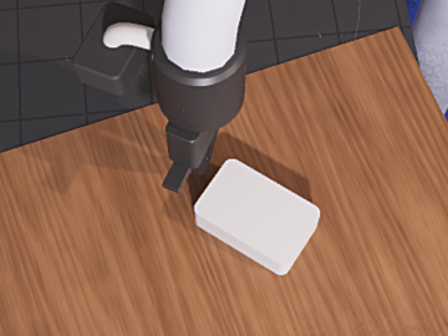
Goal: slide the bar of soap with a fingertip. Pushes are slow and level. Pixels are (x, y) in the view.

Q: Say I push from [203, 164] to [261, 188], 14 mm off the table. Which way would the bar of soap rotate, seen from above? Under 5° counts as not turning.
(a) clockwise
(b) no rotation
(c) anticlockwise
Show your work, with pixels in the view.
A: In the view, it goes mostly right.
The center of mass is at [256, 216].
The push's line passes above the center of mass.
Pushing right, above the center of mass, turns it clockwise.
Answer: a
